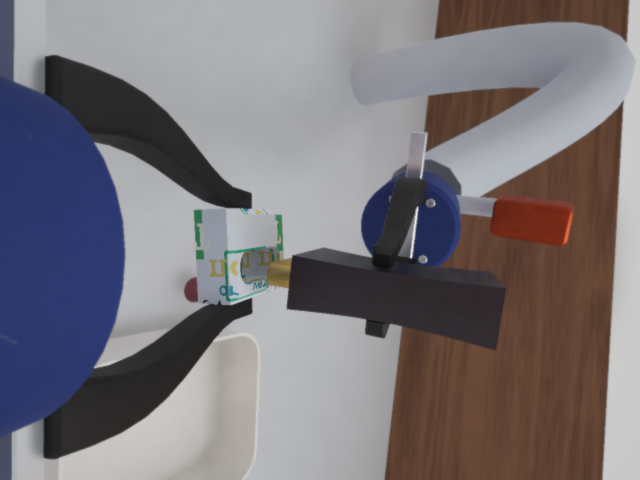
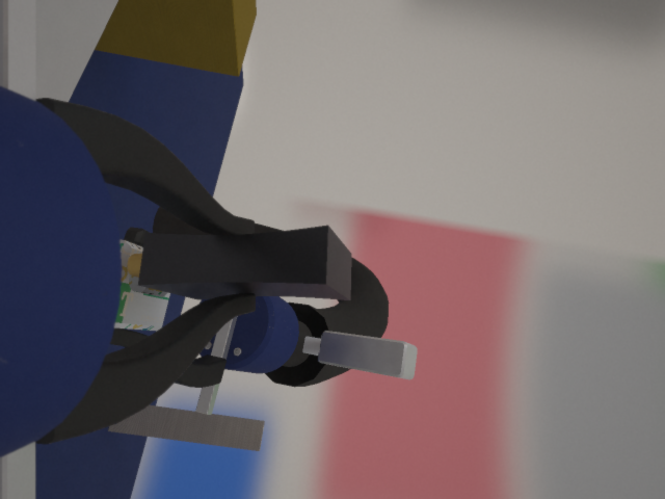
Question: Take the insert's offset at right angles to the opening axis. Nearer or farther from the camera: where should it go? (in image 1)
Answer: nearer

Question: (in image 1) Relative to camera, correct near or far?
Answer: Near

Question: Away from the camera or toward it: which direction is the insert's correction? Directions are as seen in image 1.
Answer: Toward the camera.

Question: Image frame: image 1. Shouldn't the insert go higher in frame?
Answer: Yes

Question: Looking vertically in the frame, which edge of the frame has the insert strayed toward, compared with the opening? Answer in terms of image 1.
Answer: The bottom edge

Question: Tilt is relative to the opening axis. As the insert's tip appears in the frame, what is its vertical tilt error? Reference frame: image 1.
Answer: Tip tilted up

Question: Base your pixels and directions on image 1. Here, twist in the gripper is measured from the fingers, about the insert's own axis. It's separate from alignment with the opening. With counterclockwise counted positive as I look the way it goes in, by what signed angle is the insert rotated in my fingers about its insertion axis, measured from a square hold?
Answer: -12°

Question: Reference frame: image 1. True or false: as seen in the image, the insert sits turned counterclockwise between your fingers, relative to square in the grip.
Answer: False

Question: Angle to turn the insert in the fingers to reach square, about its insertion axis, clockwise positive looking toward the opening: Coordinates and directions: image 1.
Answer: -12°

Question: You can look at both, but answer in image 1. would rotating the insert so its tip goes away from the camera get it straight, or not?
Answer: yes

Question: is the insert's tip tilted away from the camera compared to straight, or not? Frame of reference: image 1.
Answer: no

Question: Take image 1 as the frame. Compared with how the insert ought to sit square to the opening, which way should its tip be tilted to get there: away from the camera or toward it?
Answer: Away from the camera
